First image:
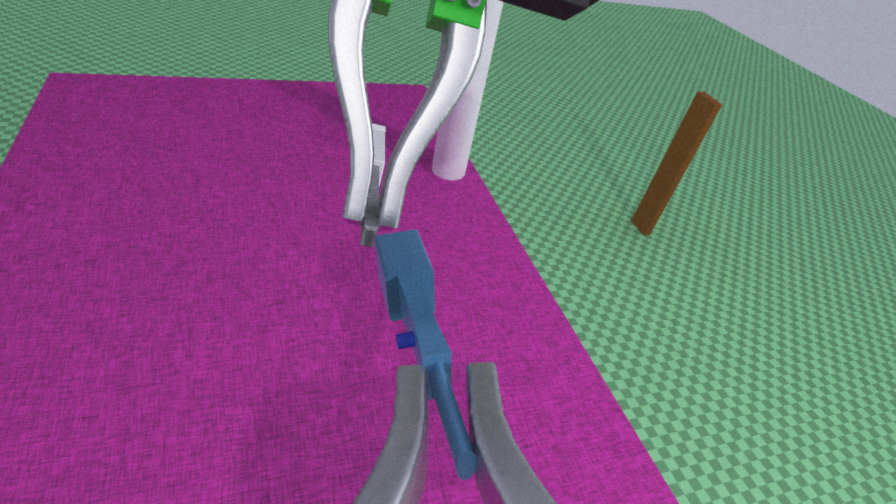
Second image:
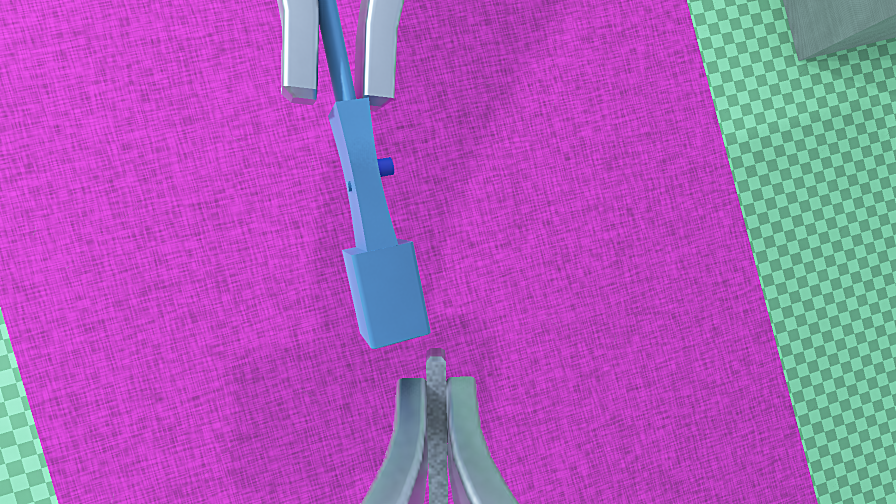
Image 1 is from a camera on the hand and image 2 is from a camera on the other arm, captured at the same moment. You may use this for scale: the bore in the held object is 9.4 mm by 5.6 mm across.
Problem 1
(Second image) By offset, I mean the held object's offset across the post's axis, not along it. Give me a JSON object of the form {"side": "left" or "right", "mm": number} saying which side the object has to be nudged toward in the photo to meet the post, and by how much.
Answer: {"side": "right", "mm": 10.8}
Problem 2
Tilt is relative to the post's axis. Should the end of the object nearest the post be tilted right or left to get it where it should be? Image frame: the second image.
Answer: left
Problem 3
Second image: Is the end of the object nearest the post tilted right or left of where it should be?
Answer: right
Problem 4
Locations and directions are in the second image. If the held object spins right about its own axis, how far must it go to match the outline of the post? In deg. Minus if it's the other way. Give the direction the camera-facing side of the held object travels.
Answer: -17
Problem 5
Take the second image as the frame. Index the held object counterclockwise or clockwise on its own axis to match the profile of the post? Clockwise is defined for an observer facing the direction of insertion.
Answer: clockwise
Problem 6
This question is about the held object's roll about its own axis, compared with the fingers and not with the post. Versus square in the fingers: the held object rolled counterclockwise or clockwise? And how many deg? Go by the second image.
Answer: clockwise, 1 degree
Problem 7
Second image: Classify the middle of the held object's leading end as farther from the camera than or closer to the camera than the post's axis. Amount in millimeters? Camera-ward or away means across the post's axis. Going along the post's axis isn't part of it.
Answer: farther, 1.9 mm
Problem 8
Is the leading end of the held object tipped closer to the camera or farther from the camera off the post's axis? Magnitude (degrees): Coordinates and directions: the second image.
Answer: closer, 1 degree
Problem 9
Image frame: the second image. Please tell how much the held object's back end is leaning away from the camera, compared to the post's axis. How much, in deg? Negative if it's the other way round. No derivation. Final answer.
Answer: 1
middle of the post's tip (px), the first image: (368, 238)
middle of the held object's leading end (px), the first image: (397, 254)
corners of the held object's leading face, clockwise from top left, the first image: (373, 235), (417, 228), (420, 271), (378, 278)
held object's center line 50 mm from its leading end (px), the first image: (430, 353)
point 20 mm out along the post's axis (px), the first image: (367, 269)
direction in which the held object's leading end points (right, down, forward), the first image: [-0.26, -0.57, 0.78]
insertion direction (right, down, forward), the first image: [-0.10, -0.54, 0.83]
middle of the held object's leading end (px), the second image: (394, 333)
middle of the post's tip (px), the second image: (435, 352)
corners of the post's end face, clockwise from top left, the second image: (430, 348), (441, 347), (441, 356), (430, 356)
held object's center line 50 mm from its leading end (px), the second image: (354, 143)
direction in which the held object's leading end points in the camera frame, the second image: [0.18, 0.97, 0.14]
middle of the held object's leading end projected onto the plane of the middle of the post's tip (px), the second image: (394, 351)
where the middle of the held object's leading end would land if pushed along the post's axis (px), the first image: (397, 247)
